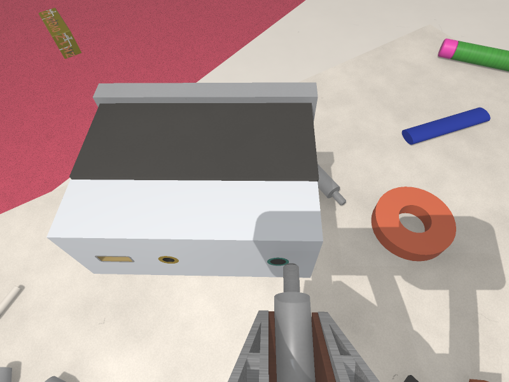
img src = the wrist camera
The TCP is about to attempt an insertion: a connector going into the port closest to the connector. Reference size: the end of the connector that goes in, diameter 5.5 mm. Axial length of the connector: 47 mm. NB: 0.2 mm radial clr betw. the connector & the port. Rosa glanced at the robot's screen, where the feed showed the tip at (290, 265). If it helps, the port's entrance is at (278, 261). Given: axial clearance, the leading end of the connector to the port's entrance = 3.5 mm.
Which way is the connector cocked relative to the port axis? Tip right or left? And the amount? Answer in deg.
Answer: 0°
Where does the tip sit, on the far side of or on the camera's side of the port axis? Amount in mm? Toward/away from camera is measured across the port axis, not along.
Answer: camera's side, 5.9 mm
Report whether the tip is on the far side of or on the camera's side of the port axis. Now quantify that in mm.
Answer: camera's side, 5.9 mm
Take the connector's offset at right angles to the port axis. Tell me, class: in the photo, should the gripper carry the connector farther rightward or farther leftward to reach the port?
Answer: It should carry it farther leftward.
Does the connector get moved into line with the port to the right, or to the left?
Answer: left
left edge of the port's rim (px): (270, 261)
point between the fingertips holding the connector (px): (292, 333)
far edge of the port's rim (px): (278, 264)
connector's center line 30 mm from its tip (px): (294, 361)
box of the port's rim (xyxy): [270, 258, 286, 264]
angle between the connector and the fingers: 45°
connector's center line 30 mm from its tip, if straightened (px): (294, 361)
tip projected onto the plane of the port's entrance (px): (290, 255)
